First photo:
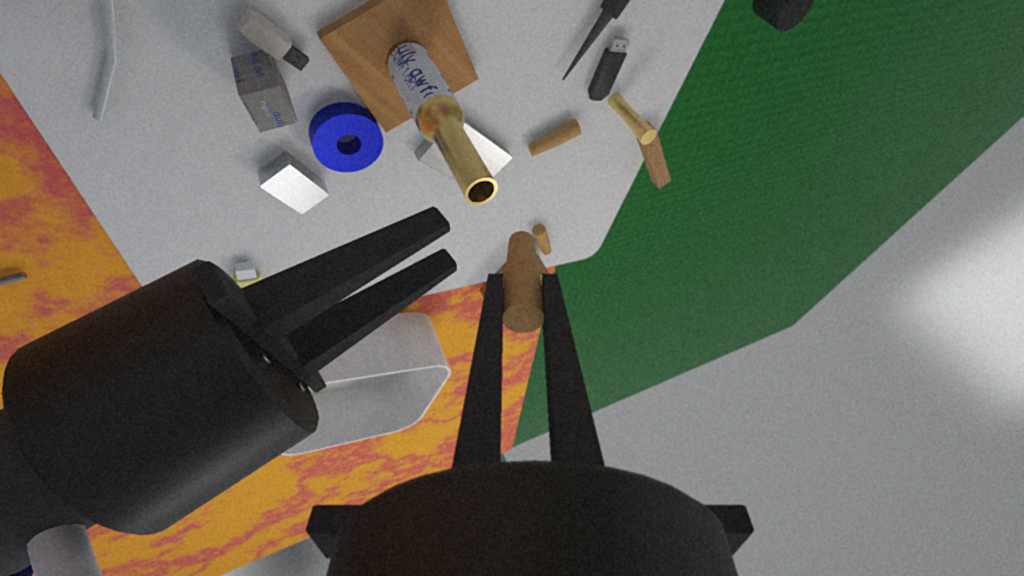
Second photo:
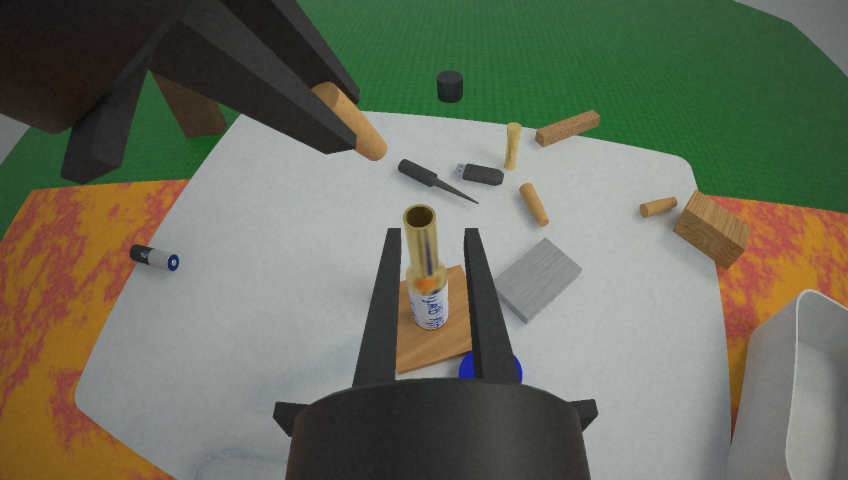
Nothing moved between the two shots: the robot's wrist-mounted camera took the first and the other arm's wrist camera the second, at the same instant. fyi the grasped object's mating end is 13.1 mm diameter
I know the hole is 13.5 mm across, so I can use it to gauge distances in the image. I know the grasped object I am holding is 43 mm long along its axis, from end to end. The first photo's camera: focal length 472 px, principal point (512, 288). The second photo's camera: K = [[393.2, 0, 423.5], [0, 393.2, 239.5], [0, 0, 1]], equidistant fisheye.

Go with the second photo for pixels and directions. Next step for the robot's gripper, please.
Tilt the grasped object's tail end 19° right and 21° to the far side, pivoting on its tip. Shift the grasped object 14.2 mm right and 2.3 mm to the near side. Then guide it straight in.
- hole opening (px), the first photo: (481, 191)
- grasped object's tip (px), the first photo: (521, 241)
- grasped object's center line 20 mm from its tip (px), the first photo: (522, 274)
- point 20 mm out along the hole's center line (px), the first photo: (498, 221)
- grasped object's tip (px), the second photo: (376, 149)
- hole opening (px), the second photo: (419, 216)
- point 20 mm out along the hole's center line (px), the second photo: (416, 189)
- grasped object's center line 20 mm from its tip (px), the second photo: (353, 129)
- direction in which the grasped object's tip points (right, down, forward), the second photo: [0.32, 0.18, 0.93]
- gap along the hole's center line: 45.0 mm
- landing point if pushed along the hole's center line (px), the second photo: (390, 217)
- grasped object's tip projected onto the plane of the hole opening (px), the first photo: (479, 168)
